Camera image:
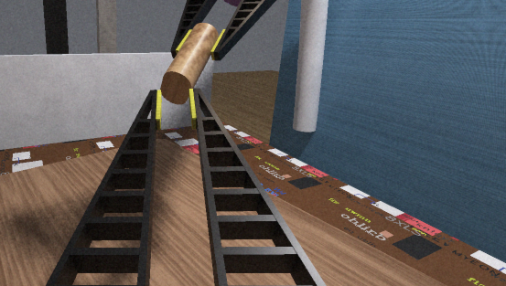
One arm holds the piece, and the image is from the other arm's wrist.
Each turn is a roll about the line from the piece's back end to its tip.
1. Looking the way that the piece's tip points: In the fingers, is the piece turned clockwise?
No
